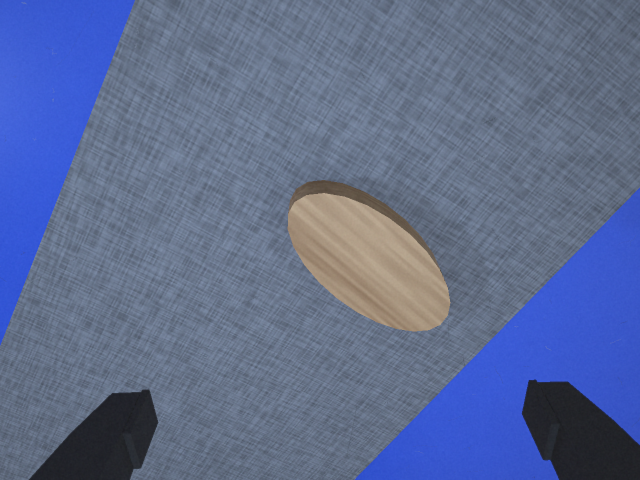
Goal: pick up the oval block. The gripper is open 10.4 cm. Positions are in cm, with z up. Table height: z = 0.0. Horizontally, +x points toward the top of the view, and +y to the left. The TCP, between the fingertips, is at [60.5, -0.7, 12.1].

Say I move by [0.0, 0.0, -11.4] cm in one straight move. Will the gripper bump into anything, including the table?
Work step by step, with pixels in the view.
Path of the gripper's tip: [337, 400] to [332, 224]
Height above the table: 12.1 cm to 0.7 cm
Nothing is in the way.
Answer: No.
